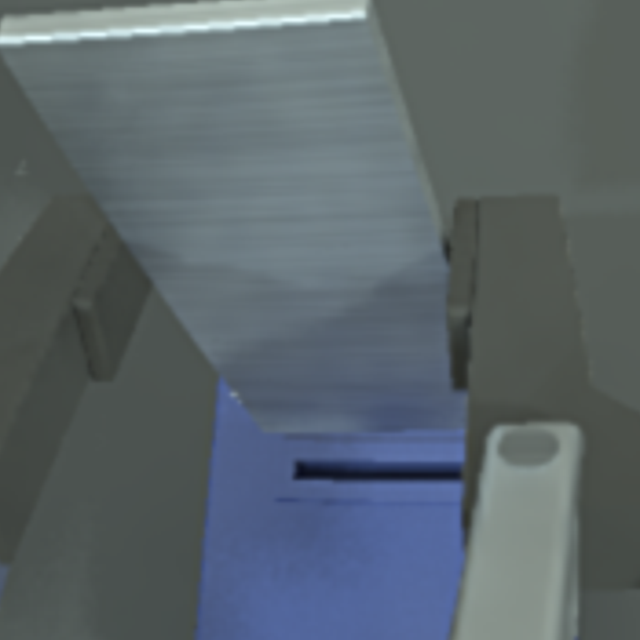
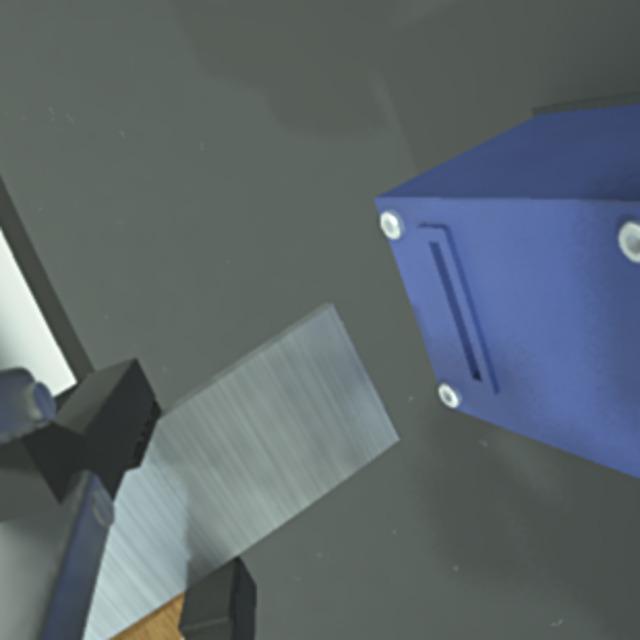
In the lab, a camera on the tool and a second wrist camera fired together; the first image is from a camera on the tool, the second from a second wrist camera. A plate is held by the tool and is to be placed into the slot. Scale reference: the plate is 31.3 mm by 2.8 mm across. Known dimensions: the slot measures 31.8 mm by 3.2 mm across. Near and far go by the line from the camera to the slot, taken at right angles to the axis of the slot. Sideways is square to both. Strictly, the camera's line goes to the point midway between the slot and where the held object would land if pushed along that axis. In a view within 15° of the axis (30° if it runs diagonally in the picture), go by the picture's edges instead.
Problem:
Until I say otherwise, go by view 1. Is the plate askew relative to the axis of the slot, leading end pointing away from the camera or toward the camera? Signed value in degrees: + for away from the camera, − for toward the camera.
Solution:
-6
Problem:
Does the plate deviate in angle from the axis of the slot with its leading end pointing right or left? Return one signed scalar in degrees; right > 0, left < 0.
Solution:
3
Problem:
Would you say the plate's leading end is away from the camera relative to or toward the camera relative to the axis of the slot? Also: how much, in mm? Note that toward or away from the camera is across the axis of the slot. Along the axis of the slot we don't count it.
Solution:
0 mm
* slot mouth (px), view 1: (402, 471)
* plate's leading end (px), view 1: (382, 423)
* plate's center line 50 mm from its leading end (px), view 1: (275, 224)
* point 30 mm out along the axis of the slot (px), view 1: (376, 406)
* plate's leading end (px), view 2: (365, 373)
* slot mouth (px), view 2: (456, 313)
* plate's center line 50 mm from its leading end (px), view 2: (139, 526)
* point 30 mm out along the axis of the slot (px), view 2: (338, 389)
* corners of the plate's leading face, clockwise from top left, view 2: (327, 301), (333, 304), (400, 438), (393, 434)
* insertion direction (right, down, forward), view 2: [0.82, -0.45, 0.35]
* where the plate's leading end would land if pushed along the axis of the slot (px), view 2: (457, 313)
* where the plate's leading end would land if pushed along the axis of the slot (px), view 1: (402, 472)
